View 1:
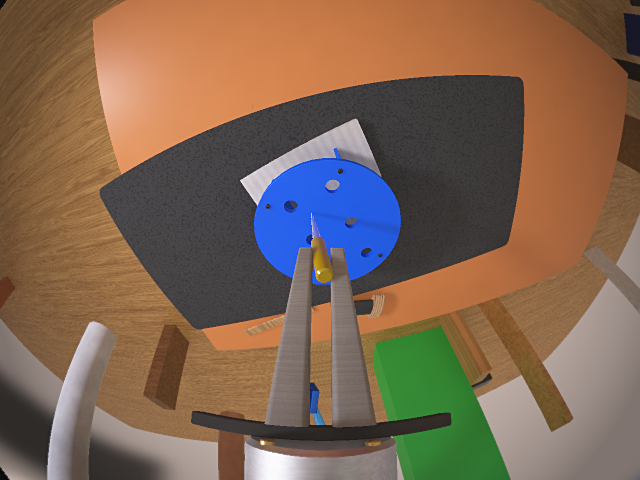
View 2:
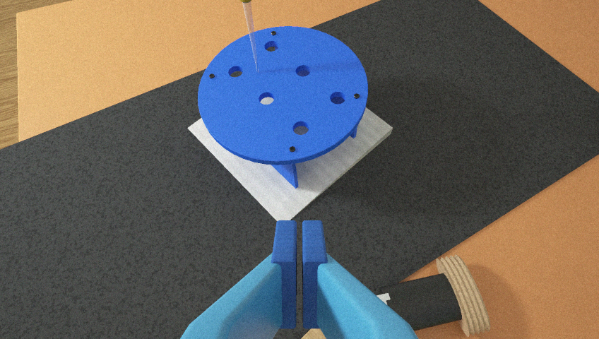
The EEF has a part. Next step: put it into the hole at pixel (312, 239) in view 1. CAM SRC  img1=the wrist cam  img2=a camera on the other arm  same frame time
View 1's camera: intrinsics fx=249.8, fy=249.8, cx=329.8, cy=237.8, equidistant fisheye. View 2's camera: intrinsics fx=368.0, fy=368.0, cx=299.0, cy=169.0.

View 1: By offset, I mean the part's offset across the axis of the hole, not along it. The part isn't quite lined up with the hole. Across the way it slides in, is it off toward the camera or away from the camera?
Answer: toward

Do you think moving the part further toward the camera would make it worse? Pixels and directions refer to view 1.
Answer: Yes

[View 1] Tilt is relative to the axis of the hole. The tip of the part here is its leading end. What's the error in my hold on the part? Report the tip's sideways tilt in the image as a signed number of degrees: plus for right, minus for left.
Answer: -4°

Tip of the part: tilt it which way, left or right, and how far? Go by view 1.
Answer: 4° to the right

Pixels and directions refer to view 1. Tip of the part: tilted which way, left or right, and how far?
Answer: 4° to the left

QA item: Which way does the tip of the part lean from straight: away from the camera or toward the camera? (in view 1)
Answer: The tip leans 11° away from the camera.
